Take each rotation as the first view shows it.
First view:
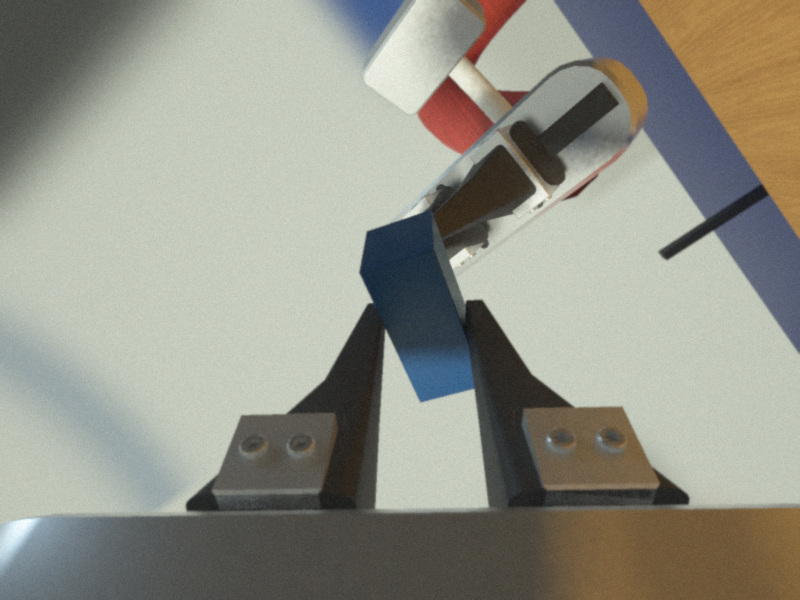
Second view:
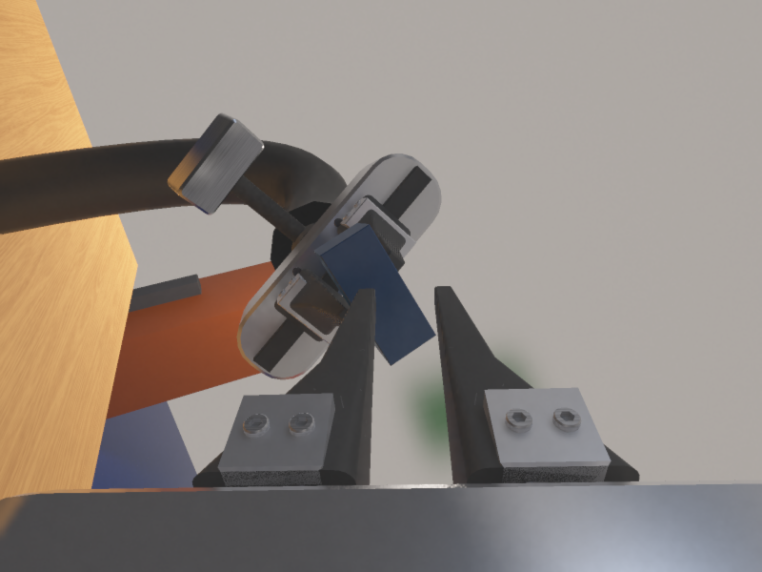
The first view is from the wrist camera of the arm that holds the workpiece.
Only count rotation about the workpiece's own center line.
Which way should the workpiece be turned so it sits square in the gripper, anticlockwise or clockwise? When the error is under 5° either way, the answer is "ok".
Clockwise

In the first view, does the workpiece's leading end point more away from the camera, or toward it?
Away

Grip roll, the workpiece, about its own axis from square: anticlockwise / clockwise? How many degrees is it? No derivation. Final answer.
17° anticlockwise
